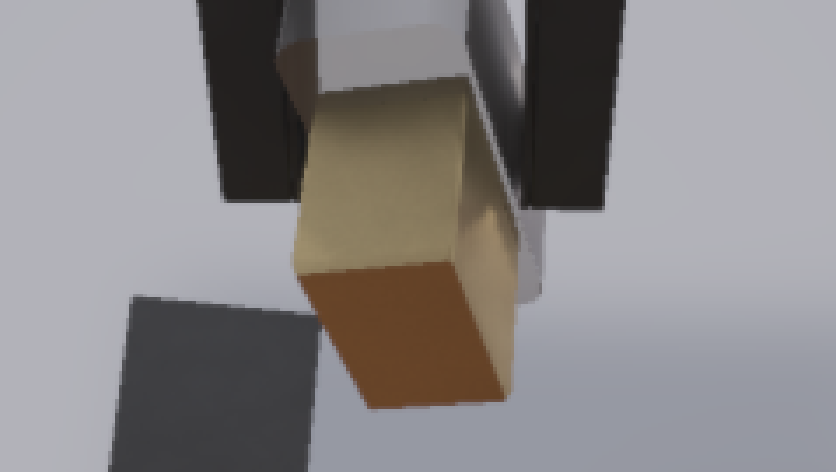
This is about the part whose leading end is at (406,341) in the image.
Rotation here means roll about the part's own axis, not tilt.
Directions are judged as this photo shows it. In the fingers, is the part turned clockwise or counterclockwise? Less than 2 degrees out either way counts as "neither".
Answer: Counterclockwise
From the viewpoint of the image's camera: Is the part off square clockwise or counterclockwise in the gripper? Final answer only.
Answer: Counterclockwise
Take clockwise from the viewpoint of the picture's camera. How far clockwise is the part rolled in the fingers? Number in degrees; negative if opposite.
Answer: -12
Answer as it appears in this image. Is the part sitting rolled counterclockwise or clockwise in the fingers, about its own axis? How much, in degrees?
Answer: 12 degrees counterclockwise
